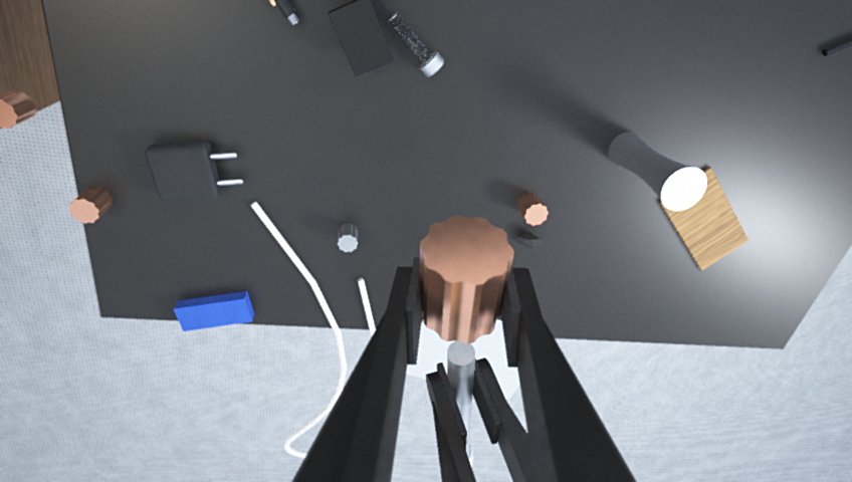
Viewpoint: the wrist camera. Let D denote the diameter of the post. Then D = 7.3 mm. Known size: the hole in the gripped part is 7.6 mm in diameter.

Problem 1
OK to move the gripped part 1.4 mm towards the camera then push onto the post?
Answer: Not yet. That move goes the wrong way. Swing the gripped part's rear end 2.9 deg left, pivoting on its leading end. Move the gripped part 1.4 mm away from the camera. Then guide it straight on.
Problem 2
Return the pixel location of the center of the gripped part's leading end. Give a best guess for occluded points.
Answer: [460, 308]
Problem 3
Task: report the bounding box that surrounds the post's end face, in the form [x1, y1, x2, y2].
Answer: [446, 340, 475, 365]
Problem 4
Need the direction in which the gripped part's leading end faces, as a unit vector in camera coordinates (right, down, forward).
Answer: [-0.01, 0.67, 0.74]
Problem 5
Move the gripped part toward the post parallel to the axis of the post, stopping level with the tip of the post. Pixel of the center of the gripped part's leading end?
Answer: [459, 357]
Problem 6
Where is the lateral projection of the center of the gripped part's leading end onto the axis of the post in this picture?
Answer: [462, 303]
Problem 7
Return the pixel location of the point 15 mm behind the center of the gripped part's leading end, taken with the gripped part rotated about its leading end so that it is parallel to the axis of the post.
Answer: [460, 264]
